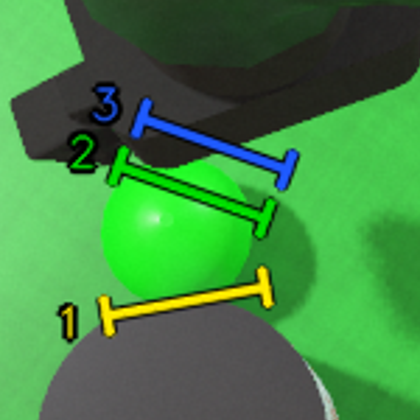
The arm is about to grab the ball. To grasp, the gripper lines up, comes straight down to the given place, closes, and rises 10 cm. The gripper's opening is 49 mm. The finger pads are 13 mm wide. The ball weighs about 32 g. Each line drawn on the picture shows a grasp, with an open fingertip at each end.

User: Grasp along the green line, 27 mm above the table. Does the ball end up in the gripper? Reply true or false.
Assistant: true
